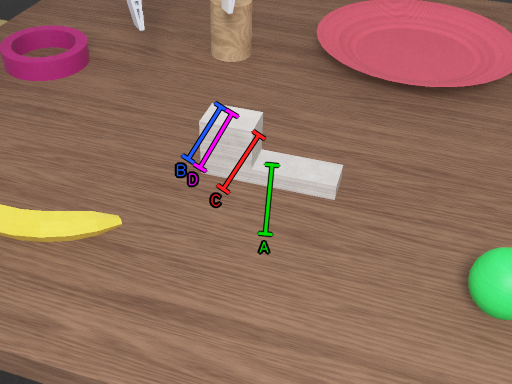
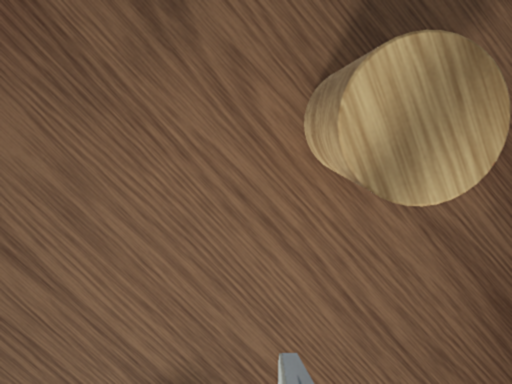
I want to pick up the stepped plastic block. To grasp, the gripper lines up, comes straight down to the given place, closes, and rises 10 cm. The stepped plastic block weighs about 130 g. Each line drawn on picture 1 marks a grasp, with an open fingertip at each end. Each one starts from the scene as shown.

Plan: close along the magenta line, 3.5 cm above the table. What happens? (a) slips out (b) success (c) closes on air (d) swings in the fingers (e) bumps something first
b

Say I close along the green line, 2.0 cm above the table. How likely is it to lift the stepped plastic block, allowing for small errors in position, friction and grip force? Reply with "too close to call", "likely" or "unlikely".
unlikely

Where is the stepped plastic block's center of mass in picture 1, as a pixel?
(251, 152)
